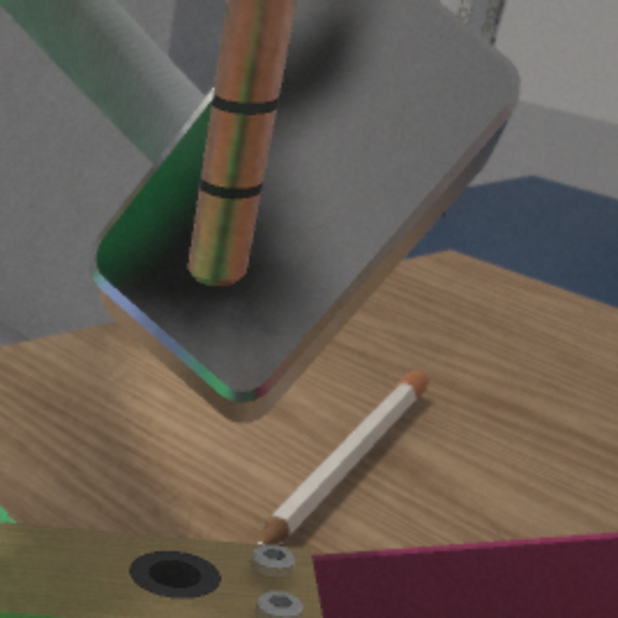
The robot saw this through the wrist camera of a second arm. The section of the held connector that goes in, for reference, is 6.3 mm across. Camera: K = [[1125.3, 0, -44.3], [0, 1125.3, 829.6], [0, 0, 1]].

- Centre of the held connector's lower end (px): [215, 277]
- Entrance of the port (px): [175, 574]
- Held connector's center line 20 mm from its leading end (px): [251, 63]
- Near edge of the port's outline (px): [172, 587]
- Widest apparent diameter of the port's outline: 53 px
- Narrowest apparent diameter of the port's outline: 27 px
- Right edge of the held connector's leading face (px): [236, 279]
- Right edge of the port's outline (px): [201, 577]
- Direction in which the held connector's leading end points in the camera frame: [0.00, 0.68, 0.74]
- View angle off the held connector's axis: 69°
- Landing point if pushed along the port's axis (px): [166, 567]
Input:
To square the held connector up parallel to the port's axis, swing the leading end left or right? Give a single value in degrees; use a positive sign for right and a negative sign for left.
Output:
0
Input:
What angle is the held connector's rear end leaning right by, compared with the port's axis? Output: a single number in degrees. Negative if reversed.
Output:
0
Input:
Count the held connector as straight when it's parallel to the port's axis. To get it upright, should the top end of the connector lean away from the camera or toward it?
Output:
away
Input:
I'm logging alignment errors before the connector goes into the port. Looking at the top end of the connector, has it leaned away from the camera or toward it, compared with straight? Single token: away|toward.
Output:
toward
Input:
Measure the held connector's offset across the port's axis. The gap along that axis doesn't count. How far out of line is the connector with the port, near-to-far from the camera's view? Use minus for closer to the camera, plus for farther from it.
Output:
+1 mm
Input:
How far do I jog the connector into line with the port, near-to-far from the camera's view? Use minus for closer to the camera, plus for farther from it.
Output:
-1 mm
